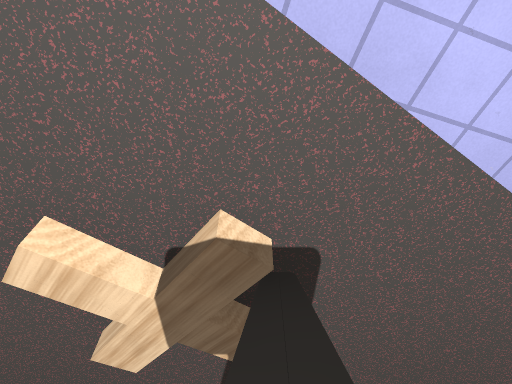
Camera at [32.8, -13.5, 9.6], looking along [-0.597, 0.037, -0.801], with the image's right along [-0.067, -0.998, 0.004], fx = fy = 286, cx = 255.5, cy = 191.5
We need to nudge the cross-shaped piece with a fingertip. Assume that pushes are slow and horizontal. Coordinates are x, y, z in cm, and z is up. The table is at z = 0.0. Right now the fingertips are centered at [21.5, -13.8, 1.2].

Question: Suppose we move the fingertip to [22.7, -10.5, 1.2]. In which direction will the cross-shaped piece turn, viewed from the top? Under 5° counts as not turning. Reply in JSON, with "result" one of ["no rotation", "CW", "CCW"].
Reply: {"result": "CCW"}

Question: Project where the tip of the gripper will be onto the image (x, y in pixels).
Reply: [204, 262]

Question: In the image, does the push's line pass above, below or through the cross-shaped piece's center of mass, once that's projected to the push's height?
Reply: Above it
